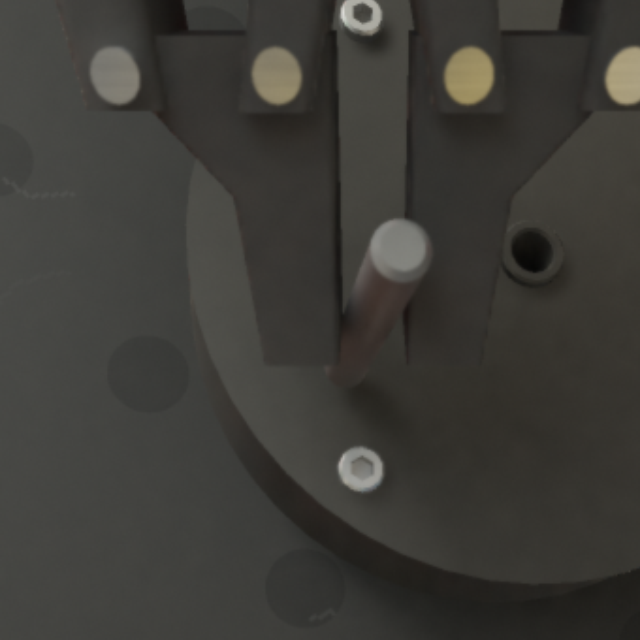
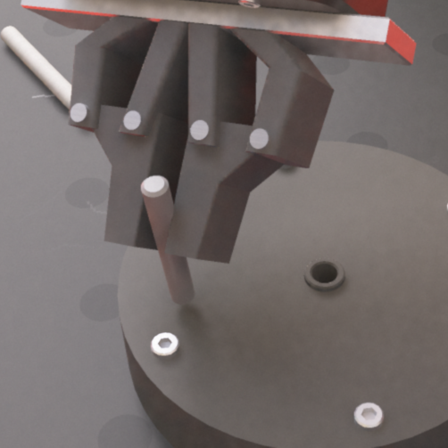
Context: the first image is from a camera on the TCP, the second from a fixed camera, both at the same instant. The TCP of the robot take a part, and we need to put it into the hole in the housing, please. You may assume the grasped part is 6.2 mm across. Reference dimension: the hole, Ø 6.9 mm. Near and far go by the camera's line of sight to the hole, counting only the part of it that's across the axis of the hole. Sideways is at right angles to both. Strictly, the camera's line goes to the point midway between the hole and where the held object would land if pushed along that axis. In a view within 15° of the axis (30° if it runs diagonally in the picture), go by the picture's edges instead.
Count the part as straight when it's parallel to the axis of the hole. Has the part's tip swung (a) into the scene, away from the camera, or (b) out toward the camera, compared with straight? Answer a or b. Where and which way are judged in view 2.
a
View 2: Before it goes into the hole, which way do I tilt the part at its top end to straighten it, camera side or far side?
Far side
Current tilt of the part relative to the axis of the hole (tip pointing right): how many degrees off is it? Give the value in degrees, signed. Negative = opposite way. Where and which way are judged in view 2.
4
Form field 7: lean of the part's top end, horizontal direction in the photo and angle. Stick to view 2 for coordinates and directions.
Left, 4°
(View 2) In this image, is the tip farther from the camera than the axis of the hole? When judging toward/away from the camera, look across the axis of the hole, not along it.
No
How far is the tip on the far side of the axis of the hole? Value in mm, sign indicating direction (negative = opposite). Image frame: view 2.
-6.1
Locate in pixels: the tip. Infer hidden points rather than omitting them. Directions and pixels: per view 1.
[344, 368]
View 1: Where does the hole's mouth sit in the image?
[533, 250]
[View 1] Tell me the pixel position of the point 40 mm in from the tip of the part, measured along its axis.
[392, 268]
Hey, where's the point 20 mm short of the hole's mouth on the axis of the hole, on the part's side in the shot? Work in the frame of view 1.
[584, 173]
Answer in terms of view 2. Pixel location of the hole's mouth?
[324, 272]
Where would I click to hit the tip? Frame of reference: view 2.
[183, 296]
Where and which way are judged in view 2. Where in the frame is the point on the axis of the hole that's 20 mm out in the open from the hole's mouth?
[326, 219]
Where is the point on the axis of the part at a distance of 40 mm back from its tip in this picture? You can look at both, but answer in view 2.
[158, 199]
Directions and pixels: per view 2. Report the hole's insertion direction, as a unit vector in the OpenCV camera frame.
[-0.01, 0.72, 0.69]
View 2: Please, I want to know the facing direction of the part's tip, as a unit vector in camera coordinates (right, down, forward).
[0.05, 0.63, 0.77]
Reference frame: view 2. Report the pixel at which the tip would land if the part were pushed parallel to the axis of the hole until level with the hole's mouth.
[183, 297]
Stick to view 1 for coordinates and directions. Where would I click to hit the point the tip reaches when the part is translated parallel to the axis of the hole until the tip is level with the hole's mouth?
[344, 369]
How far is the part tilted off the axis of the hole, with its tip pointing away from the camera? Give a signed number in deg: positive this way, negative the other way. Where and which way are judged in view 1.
7
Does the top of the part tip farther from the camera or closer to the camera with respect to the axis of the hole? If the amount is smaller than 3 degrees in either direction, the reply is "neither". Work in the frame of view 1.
Closer
